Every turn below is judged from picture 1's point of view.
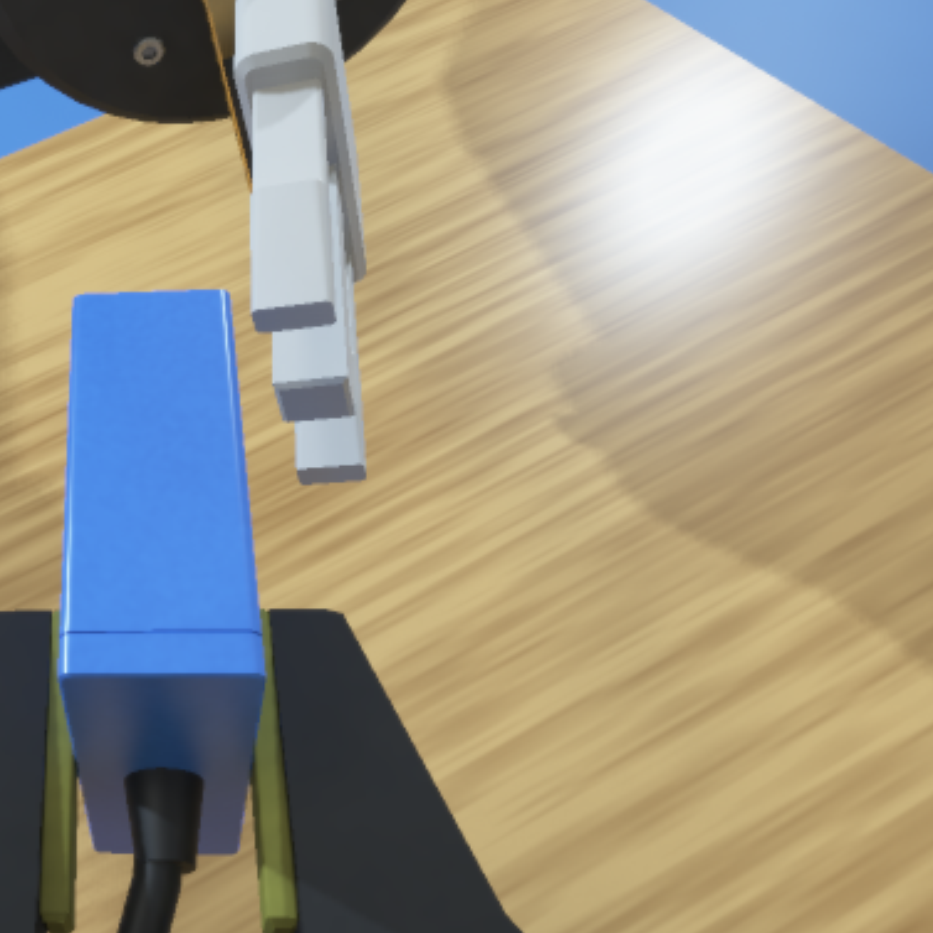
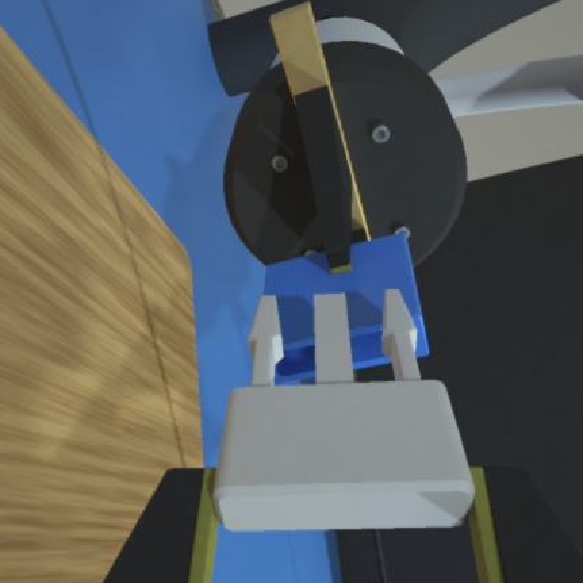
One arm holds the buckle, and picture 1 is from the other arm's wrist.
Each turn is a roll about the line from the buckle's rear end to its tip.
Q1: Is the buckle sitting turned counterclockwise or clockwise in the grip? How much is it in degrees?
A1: 0°
